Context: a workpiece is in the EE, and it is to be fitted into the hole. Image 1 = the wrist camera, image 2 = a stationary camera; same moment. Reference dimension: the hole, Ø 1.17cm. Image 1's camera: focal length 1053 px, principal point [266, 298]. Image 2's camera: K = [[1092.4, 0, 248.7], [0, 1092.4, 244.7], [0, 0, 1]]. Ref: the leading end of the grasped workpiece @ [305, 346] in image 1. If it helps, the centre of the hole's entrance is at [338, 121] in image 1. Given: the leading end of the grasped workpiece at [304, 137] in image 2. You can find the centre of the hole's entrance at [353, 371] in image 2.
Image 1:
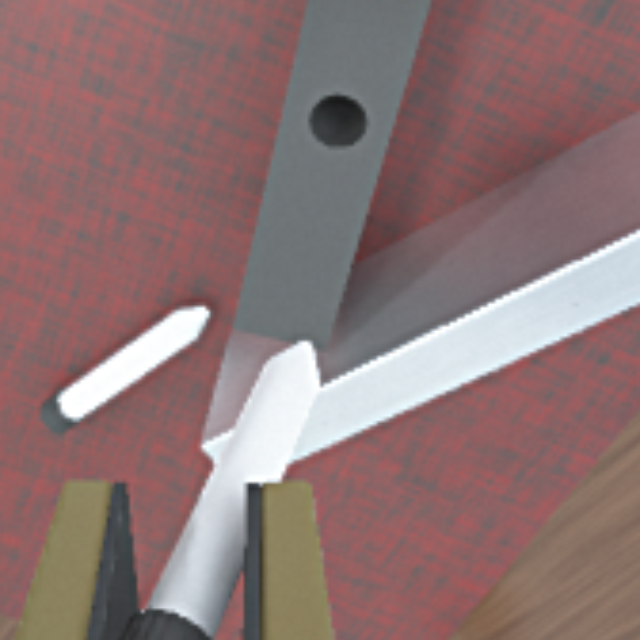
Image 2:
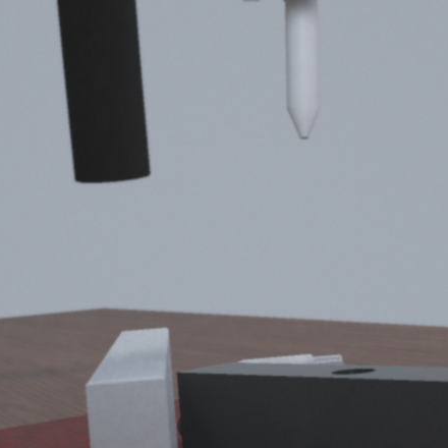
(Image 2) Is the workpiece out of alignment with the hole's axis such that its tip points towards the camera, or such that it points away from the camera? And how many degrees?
10° towards
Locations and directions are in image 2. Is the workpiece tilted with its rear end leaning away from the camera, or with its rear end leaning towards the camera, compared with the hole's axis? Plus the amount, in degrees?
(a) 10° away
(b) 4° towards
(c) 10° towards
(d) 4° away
a
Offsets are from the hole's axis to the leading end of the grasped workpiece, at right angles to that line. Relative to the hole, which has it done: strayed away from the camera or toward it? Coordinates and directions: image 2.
away
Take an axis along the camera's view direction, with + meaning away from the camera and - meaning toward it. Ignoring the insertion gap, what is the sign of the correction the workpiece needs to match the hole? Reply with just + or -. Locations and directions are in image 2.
-
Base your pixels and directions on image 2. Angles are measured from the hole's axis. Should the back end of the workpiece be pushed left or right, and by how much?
Left, 3°
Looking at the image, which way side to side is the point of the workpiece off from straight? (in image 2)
Left
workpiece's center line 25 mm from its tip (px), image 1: [256, 455]
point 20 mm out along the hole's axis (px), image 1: [329, 168]
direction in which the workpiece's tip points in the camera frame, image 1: [0.31, -0.57, 0.76]
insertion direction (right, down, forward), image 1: [0.13, -0.57, 0.81]
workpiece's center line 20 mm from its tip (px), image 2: [302, 65]
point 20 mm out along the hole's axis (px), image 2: [347, 294]
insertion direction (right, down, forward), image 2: [0.08, 1.00, 0.00]
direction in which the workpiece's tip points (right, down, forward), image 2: [0.01, 0.99, -0.17]
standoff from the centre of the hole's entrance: 62.2 mm
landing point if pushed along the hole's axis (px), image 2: [322, 371]
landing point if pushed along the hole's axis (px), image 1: [336, 162]
